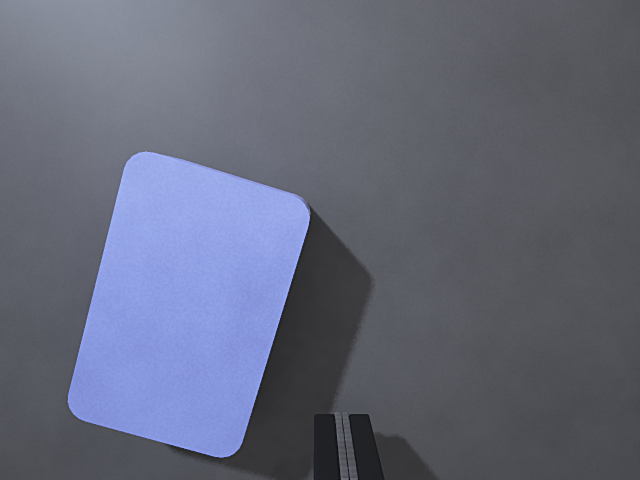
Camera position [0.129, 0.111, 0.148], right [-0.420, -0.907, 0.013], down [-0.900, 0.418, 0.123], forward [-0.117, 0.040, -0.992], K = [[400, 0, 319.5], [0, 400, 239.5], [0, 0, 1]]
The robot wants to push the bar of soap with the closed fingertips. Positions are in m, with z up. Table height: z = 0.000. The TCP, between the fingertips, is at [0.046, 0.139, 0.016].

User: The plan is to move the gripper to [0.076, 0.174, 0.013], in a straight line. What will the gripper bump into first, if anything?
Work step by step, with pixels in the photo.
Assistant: Path of the gripper's tip: [341, 438] to [215, 401]
Height above the table: 0.016 m to 0.013 m
After 0.022 m, a finger hits the bar of soap at [251, 398].
Answer: The bar of soap
